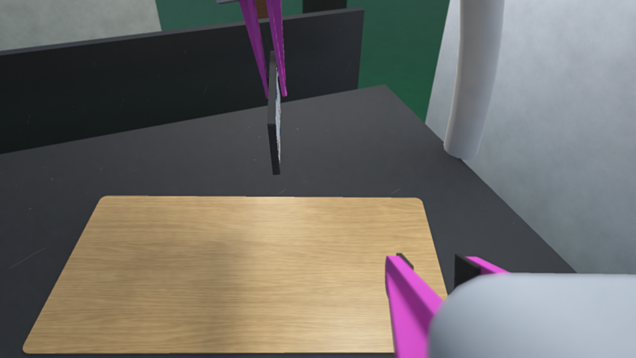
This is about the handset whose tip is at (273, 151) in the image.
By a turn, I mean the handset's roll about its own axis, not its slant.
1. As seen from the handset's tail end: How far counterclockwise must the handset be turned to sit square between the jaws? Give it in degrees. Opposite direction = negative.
-7
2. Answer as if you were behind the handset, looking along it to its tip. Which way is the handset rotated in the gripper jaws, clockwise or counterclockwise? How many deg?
counterclockwise, 7 degrees
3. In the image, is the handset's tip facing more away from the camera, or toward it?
toward
